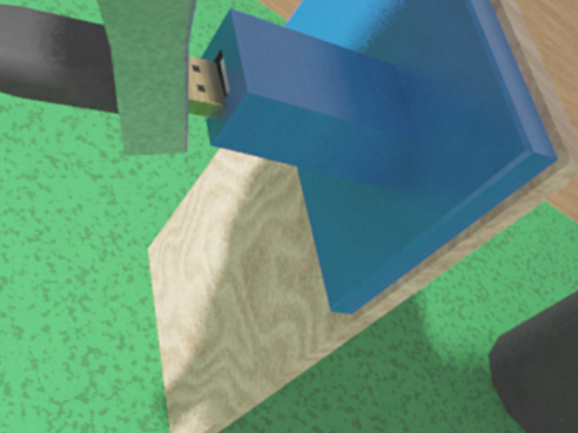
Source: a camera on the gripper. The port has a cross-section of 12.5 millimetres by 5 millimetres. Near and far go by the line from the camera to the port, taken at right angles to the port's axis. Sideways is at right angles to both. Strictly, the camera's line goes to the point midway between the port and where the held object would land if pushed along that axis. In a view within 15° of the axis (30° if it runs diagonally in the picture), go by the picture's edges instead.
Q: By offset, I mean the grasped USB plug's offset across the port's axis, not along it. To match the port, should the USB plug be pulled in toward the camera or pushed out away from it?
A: Pushed out
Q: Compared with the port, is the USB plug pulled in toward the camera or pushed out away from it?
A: Pulled in
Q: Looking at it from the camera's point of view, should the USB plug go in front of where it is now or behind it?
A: behind
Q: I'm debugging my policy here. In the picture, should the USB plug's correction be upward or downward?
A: Upward
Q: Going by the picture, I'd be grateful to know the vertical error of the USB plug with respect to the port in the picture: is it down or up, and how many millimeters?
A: Down, 2.7 mm
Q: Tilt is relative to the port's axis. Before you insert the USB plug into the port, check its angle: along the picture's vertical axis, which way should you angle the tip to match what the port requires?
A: Down
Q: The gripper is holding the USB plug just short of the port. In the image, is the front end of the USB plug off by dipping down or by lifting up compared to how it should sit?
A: up
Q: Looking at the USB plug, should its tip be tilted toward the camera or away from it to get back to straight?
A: toward
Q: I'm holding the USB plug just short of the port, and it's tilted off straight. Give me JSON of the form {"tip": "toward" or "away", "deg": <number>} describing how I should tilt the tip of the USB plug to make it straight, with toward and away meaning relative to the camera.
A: {"tip": "toward", "deg": 4}
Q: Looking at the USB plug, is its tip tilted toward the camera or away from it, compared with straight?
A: away
